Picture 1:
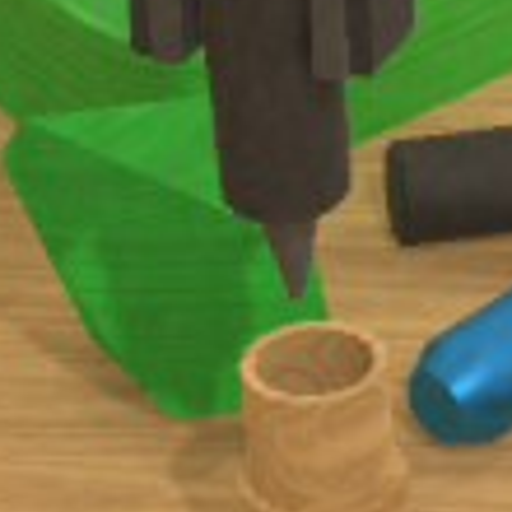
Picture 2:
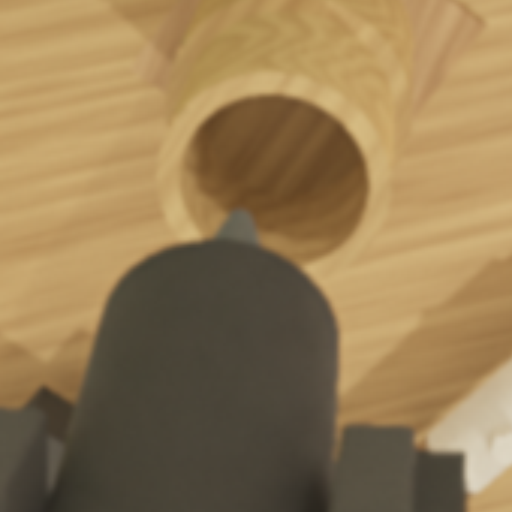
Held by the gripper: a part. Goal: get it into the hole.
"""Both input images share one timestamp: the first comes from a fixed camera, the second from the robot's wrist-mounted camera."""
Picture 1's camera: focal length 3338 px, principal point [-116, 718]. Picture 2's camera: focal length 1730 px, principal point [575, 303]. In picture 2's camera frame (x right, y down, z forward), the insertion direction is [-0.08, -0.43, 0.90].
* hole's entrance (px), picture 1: [314, 361]
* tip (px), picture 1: [296, 296]
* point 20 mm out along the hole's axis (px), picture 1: [306, 254]
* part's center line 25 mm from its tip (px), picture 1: [284, 166]
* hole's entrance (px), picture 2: [274, 183]
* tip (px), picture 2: [239, 220]
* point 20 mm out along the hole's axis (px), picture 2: [257, 264]
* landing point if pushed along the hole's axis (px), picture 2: [250, 176]
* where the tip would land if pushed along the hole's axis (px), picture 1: [301, 357]
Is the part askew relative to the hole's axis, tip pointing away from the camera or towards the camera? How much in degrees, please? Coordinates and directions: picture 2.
5° towards
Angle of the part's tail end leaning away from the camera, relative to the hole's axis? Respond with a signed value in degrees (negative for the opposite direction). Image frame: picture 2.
+5
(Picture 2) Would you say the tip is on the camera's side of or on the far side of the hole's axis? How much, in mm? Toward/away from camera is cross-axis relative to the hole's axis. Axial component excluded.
0.1 mm to the camera's side
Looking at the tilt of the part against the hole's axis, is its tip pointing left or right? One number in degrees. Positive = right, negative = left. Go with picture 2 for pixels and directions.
-2
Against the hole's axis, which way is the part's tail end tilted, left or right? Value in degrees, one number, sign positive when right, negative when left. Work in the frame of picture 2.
+2
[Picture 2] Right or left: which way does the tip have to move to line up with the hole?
right
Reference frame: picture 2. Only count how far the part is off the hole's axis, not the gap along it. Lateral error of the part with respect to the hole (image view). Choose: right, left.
Left
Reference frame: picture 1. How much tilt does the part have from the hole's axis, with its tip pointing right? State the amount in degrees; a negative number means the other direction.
+1
